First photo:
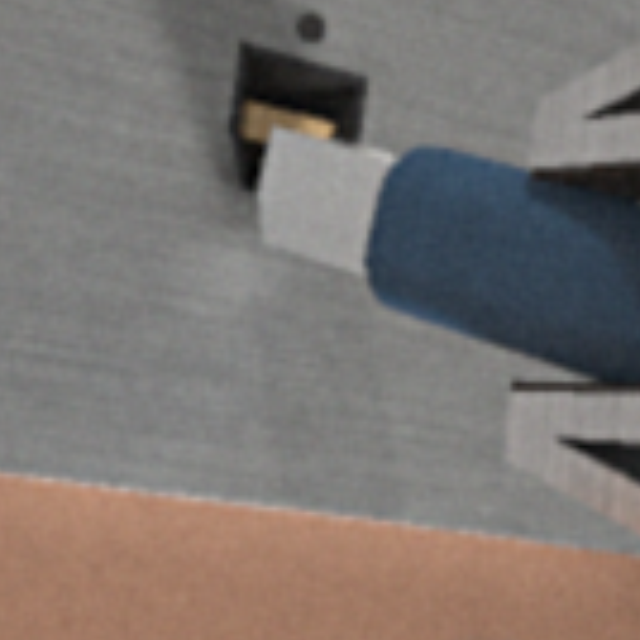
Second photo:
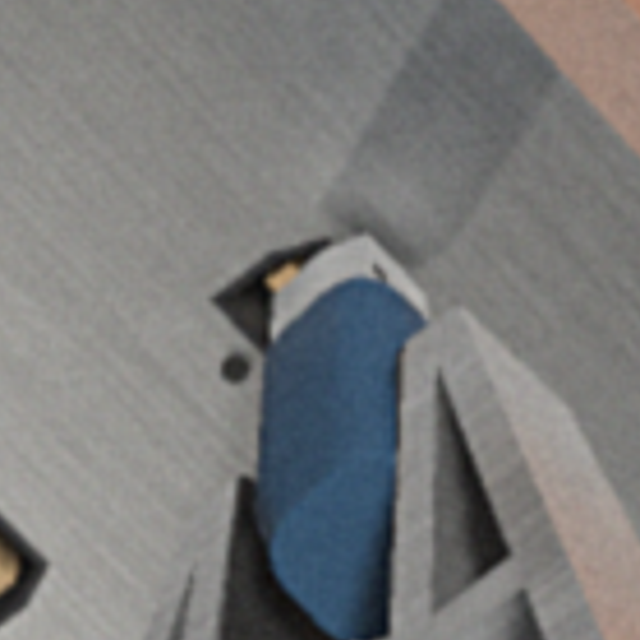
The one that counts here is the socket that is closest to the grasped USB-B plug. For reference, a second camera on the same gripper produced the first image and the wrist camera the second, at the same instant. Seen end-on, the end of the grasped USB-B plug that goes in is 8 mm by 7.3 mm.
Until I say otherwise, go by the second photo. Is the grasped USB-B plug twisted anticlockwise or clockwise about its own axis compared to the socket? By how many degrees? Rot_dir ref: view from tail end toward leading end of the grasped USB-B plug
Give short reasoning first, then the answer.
Across its leading end, its midline runs from x=315, y=337 to x=396, y=263
Matched to the socket, that would run from x=314, y=336 to x=397, y=264
So it's rolled about 2° anticlockwise
So: 2 degrees anticlockwise

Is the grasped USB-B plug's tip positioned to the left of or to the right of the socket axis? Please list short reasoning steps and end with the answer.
Leading end at x=355, y=300, socket at x=309, y=312
Gap along the axis ≈ 2.5 mm
Pushed straight in, it lands at x=358, y=280
Its miss has a component of 43.7 px to the right
Scale that way ≈ 14.86 px/mm
Offset = 43.7 / 14.86 = 2.9 mm
So: right

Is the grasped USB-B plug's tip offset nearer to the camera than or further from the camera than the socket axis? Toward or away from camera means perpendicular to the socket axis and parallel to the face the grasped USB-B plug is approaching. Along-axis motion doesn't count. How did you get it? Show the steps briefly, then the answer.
The second photo: leading end at x=355, y=300, socket at x=309, y=312
The first photo: leading end at x=307, y=191, socket at x=296, y=130
Let g be the gap along the axis, d the offset away from the second photo's camera, and s the offset to the right in the second photo
s ≈ 2.9 mm
In the second photo it looks -1.3 mm out along the axis: 0.53 g + 0.85 d - 0.01 s = -1.3
In the first photo it looks 0.3 mm out along the axis: 0.57 g - 0.36 d - 0.74 s = 0.3
Solving: g = 2.4 mm, d = -3.0 mm
So: nearer

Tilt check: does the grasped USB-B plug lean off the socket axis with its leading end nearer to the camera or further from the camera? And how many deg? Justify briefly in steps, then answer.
If it were straight, the grasped USB-B plug would be seen about 32° from end-on
It's seen about 19° from end-on
Its tail end leans 32 - 19 = 13° nearer to the camera, so its leading end points further from the camera
So: 13 degrees further

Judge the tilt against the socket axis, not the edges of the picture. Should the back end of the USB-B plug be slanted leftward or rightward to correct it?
It should be slanted leftward.
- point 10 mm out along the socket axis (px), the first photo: x=389, y=124
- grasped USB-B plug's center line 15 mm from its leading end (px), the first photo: x=462, y=240
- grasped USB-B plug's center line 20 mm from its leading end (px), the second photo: x=360, y=419
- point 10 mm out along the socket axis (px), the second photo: x=295, y=398
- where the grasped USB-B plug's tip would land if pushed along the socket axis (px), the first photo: x=285, y=192
